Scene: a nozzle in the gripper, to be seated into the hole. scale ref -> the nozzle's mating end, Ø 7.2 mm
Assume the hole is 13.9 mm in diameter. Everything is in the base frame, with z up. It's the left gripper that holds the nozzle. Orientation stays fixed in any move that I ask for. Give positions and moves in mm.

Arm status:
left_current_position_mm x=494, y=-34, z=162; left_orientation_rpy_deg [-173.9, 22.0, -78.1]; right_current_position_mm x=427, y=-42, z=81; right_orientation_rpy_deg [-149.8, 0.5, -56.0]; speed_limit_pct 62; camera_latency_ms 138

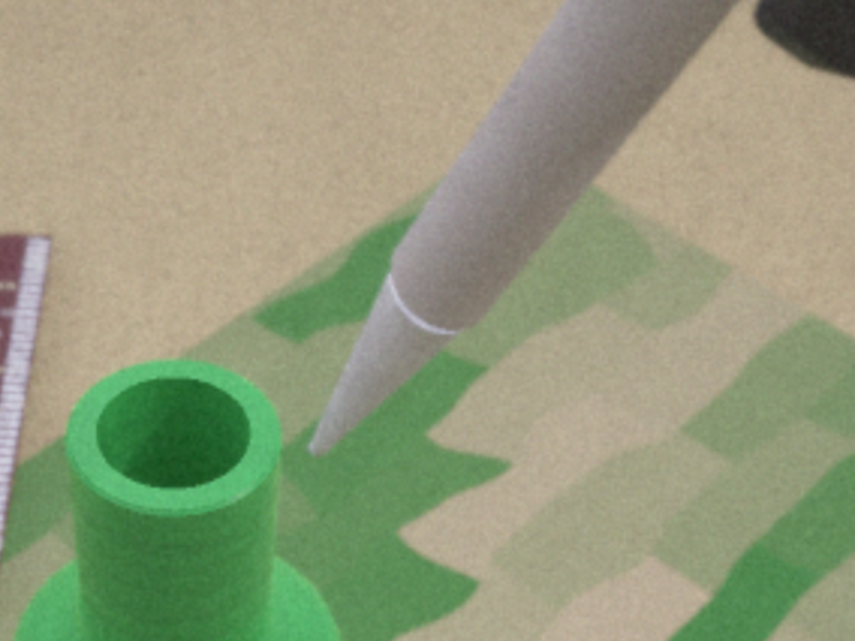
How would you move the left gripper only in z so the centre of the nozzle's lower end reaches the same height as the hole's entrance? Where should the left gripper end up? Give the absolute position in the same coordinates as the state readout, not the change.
x=494, y=-34, z=160

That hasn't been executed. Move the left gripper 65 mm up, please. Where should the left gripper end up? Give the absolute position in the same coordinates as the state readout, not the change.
x=494, y=-34, z=227

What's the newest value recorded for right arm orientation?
[-149.8, 0.5, -56.0]
